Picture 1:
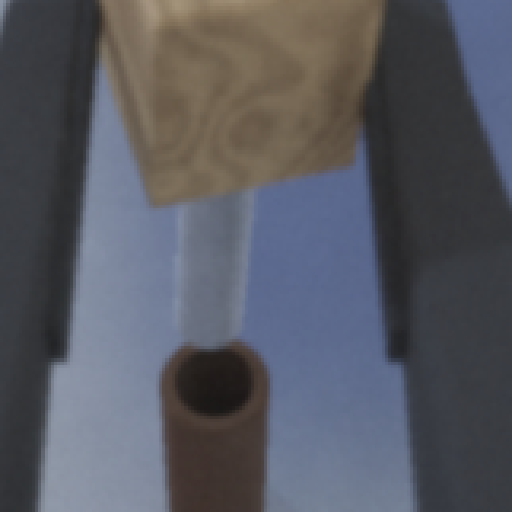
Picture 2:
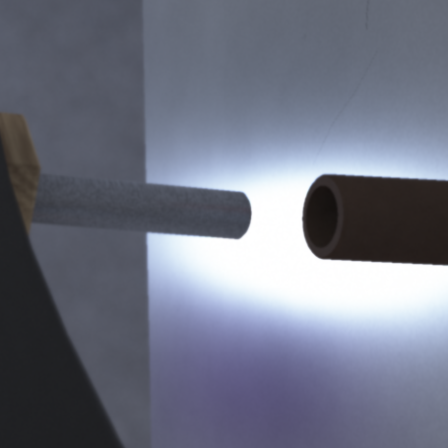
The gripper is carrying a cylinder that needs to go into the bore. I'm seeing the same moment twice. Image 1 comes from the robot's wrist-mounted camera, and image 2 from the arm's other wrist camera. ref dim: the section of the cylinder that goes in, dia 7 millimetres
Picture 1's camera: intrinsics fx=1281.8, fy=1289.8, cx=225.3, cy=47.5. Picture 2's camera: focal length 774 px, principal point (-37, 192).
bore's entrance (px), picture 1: (214, 381)
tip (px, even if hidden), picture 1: (208, 322)
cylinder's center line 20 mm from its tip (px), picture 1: (216, 200)
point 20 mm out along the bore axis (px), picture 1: (213, 271)
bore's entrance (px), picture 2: (321, 216)
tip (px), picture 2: (242, 216)
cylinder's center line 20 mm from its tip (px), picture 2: (105, 204)
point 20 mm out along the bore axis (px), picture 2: (183, 209)
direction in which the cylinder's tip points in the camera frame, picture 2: [0.99, 0.09, 0.09]
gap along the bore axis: 11.2 mm
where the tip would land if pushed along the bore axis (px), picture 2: (319, 219)
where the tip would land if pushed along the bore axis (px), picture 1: (209, 381)

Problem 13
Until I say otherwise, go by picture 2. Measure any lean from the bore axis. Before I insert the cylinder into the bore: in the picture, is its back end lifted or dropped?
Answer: Lifted

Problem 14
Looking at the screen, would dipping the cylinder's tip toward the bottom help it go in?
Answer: No

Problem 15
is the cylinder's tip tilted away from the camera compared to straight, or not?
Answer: yes

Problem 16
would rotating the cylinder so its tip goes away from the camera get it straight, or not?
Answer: no

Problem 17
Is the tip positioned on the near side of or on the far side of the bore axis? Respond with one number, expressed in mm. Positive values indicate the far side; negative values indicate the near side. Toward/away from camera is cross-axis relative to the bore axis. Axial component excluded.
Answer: 0.4

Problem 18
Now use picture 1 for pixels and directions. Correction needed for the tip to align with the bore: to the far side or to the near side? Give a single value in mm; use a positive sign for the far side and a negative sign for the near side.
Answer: 0.0
